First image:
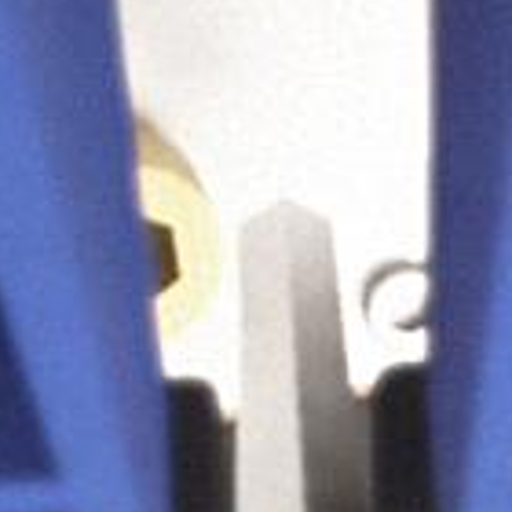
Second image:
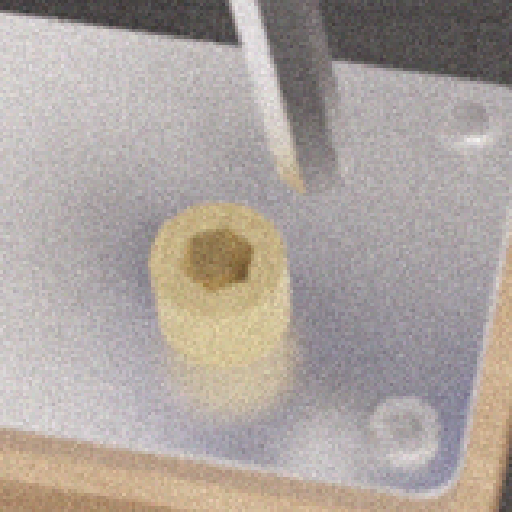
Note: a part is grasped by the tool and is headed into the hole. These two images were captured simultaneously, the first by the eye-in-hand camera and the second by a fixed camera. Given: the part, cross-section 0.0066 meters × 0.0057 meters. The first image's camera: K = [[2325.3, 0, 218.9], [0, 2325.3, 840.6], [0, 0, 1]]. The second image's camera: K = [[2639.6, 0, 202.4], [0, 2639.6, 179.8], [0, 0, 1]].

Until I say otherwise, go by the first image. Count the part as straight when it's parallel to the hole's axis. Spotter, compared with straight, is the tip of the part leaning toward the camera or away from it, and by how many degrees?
Away from the camera, 3°

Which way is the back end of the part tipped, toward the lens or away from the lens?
Toward the lens

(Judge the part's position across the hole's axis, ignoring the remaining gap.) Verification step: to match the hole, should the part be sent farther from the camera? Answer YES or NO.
YES

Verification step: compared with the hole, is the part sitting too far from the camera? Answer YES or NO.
NO

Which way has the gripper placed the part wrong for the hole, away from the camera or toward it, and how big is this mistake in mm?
Toward the camera, 2 mm.

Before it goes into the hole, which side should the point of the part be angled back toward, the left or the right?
It should be angled back toward the left.

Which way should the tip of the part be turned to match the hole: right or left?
Left

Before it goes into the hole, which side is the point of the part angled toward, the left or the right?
It's angled toward the right.

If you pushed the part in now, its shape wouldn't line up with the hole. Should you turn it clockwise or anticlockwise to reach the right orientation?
Turn it anticlockwise.

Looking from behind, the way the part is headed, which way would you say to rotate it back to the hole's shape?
Counterclockwise.

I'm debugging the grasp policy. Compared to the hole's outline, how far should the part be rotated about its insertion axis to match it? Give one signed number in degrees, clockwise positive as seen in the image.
-4°

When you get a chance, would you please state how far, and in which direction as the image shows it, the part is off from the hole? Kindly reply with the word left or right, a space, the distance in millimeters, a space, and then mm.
right 9 mm

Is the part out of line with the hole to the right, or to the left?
right

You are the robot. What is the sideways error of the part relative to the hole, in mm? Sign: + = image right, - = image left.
+9 mm
